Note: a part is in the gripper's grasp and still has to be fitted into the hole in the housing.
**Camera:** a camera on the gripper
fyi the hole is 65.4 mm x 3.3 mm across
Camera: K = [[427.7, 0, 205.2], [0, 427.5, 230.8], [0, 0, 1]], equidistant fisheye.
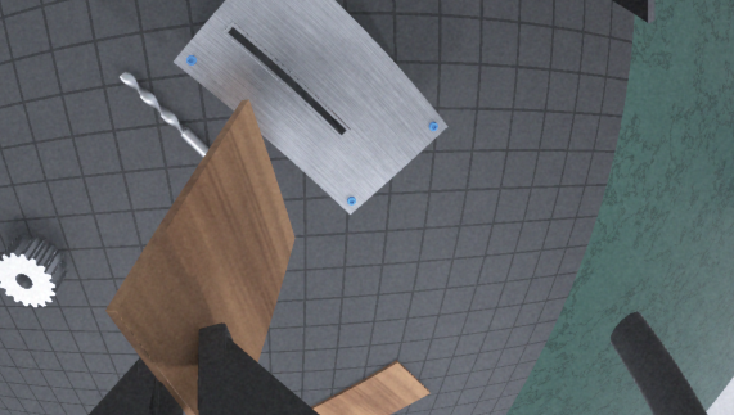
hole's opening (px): [290, 81]
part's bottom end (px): [271, 174]
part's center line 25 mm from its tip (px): [255, 213]
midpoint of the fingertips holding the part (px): [191, 351]
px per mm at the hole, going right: 2.4
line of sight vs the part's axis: 35.4 degrees
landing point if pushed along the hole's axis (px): [269, 153]

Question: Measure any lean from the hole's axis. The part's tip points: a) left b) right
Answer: b

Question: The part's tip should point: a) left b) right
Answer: a

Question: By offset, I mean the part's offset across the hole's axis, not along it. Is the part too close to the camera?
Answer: No.

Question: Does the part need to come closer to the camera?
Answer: Yes.

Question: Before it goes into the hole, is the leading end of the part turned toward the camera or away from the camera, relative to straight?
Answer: toward

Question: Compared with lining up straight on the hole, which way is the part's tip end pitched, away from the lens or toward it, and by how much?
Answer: Toward the lens, 5.8°

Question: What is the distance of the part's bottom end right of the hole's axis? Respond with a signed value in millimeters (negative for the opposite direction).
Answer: -15.4

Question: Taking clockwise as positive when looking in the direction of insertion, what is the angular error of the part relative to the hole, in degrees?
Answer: 30.6°
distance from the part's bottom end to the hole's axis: 33.2 mm
